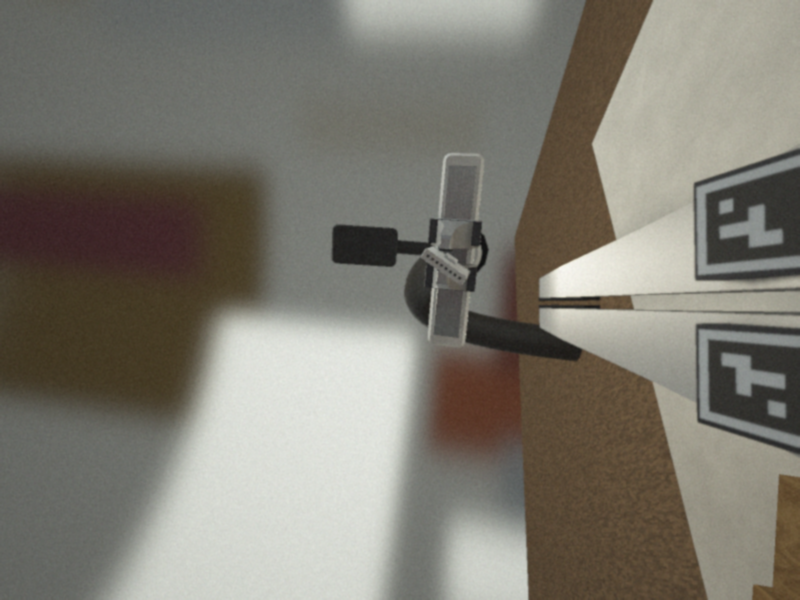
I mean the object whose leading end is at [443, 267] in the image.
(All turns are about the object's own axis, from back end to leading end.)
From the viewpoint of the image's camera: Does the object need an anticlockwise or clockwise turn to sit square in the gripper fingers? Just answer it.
Anticlockwise
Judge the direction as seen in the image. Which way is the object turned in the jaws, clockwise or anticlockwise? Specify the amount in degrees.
30.0° clockwise
